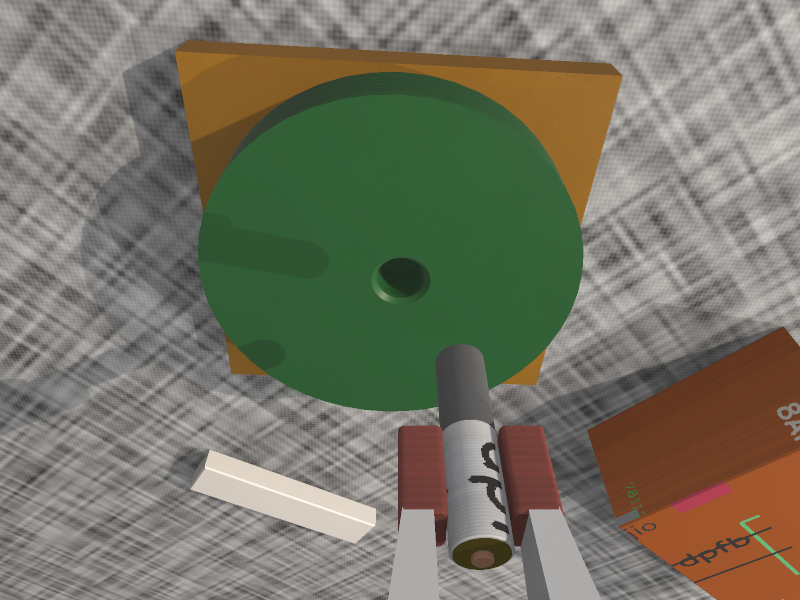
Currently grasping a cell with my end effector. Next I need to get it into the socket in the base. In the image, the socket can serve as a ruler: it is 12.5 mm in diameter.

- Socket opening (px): (400, 281)
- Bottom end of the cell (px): (459, 360)
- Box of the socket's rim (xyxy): [376, 260, 425, 300]
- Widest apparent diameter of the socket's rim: 49 px
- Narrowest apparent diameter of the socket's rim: 40 px
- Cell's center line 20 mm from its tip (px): (467, 433)
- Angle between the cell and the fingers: 0.1°
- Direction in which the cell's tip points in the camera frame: [0.00, -0.62, 0.79]
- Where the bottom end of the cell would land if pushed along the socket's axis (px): (450, 286)
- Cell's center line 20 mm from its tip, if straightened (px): (467, 433)

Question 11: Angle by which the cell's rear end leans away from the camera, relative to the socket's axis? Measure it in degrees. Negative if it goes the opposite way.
+0.2

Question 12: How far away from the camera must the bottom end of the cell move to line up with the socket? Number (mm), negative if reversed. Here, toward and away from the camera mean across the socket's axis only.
-3
